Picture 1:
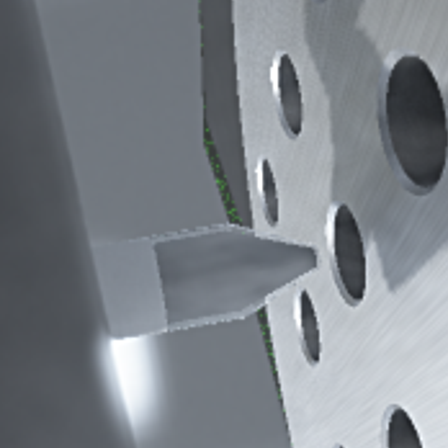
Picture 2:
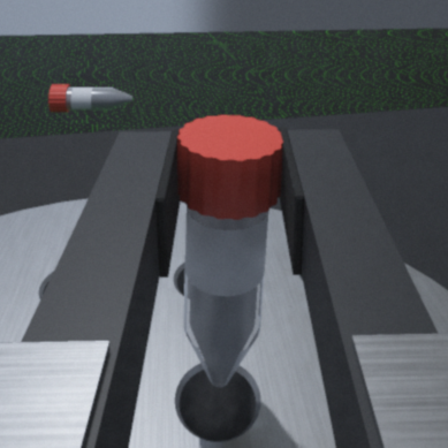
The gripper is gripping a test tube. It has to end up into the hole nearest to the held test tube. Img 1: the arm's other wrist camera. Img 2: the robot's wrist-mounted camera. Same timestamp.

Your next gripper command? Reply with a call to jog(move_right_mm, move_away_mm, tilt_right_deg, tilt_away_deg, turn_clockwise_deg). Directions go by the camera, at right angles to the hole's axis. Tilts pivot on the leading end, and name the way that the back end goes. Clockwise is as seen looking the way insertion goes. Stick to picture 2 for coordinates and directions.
jog(-0.2, 0.3, 0, 0, 0)
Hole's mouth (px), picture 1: (344, 253)
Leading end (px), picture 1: (317, 257)
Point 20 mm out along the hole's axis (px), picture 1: (254, 268)
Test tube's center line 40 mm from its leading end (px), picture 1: (127, 289)
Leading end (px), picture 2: (219, 378)
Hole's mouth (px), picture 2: (217, 397)
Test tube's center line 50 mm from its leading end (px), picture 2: (227, 206)
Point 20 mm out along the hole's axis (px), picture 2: (221, 333)
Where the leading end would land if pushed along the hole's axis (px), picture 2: (218, 398)
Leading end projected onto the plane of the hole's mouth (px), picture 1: (345, 252)
